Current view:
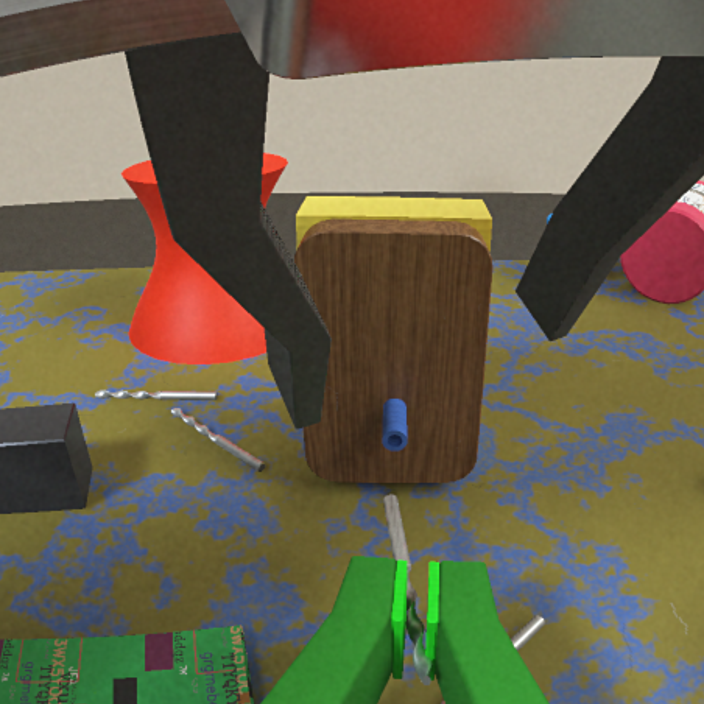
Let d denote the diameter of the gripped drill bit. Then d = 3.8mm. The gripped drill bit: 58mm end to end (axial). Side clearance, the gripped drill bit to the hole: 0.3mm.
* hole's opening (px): (394, 440)
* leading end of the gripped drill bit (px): (390, 499)
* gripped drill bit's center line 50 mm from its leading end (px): (420, 650)
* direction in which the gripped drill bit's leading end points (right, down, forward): [-0.19, -0.39, 0.90]
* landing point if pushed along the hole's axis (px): (390, 445)
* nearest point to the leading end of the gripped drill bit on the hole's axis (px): (395, 494)
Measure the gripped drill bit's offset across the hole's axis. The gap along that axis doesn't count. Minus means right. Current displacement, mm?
1.3 mm
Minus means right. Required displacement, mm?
-1.3 mm
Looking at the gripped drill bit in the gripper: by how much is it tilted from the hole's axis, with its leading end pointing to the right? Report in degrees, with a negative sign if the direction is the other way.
-7
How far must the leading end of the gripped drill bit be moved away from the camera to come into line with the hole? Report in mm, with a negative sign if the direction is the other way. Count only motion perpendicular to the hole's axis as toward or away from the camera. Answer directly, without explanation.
-1.6
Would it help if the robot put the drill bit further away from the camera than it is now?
No
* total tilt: 7 degrees
